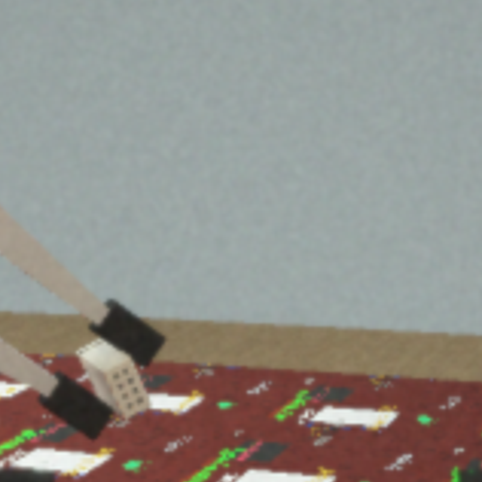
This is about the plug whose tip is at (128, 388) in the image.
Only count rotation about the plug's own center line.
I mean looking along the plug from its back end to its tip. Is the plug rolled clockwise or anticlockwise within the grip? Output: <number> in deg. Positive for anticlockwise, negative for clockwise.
+28
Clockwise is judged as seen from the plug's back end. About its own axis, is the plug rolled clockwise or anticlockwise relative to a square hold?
anticlockwise
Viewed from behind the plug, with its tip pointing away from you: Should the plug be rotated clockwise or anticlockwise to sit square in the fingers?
clockwise
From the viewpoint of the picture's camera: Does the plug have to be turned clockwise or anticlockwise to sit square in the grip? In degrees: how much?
anticlockwise, 28 deg
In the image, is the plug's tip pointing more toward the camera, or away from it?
toward
